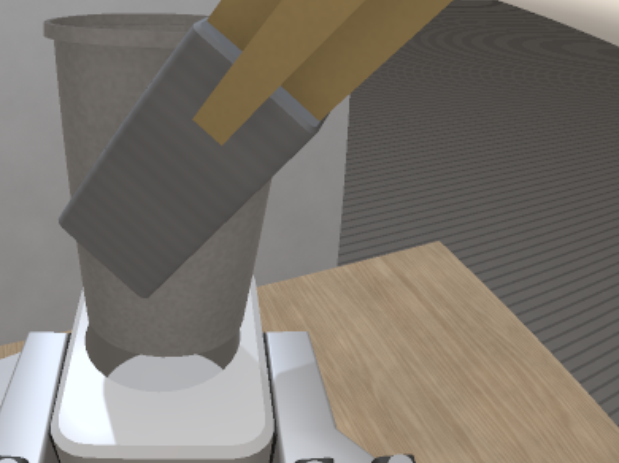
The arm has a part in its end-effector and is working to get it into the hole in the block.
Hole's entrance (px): (162, 333)
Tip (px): (165, 309)
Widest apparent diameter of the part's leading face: 156 px
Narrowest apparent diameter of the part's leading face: 85 px
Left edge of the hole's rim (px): (85, 337)
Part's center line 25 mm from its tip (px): (169, 183)
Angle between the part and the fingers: 37°
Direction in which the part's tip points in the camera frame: [-0.05, 0.89, 0.45]
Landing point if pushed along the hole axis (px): (167, 348)
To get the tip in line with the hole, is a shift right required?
No
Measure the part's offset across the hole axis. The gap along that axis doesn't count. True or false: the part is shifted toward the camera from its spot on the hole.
True
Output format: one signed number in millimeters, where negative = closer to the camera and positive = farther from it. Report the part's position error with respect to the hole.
-5
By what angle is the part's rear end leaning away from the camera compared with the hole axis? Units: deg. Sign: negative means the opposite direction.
8
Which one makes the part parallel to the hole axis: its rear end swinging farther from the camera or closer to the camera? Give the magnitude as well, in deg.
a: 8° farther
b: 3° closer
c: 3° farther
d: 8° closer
d
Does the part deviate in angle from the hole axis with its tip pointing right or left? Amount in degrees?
4° left
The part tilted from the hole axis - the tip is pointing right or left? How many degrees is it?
4° left
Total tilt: 9°
